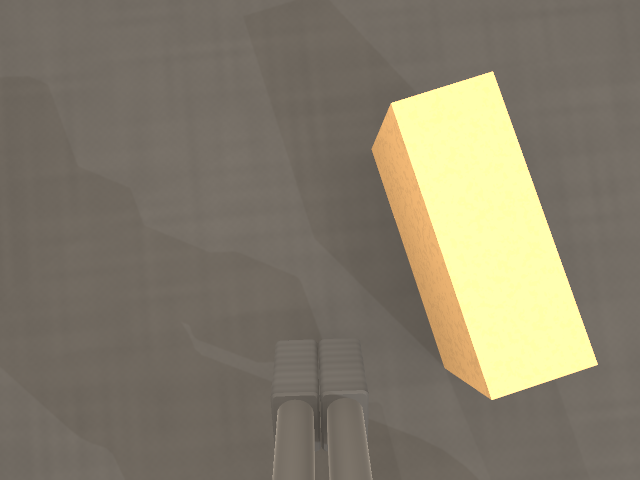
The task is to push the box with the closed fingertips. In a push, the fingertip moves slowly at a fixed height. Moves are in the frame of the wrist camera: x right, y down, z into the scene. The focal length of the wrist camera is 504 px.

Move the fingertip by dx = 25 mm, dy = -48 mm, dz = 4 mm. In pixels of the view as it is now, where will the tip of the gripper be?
[415, 177]

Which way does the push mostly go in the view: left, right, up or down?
up

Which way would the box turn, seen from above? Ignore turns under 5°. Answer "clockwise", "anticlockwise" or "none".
clockwise
